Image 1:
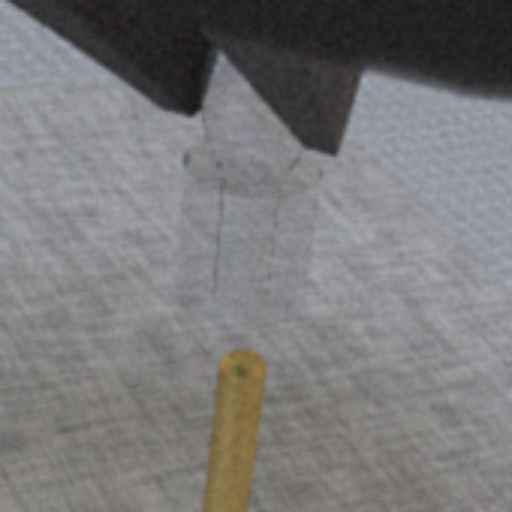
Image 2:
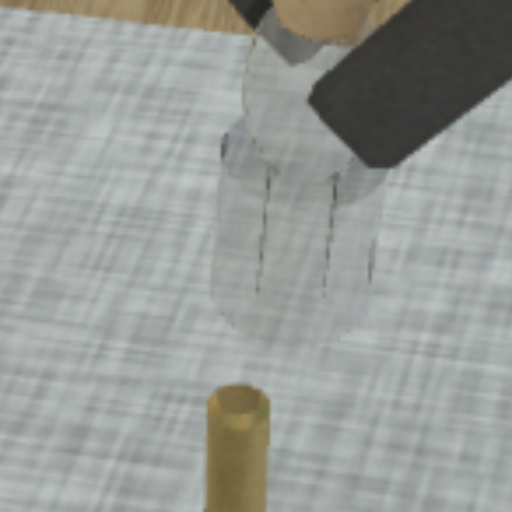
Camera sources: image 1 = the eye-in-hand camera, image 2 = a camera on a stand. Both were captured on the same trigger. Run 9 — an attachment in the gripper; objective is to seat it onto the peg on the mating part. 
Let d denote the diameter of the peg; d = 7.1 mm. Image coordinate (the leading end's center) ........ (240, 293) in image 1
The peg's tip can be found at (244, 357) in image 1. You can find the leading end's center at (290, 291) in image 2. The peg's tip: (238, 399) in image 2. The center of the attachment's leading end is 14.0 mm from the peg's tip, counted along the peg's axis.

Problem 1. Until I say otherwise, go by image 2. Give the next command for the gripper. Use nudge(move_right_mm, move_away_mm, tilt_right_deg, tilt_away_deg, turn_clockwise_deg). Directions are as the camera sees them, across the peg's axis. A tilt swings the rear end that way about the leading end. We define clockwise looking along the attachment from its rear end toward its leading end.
nudge(-5.2, -3.0, -3, -2, 0)
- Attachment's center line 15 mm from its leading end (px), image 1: (250, 195)
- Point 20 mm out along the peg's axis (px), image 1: (259, 235)
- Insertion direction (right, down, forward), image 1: [-0.13, 0.80, 0.58]
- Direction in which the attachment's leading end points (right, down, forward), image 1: [-0.11, 0.77, 0.62]
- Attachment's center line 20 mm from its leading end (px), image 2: (305, 151)
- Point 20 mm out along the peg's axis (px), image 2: (243, 268)
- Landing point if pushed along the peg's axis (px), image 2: (286, 381)
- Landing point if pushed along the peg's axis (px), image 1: (230, 377)
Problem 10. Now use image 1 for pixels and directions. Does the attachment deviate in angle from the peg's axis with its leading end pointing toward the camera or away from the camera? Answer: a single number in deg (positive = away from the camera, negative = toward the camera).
+3
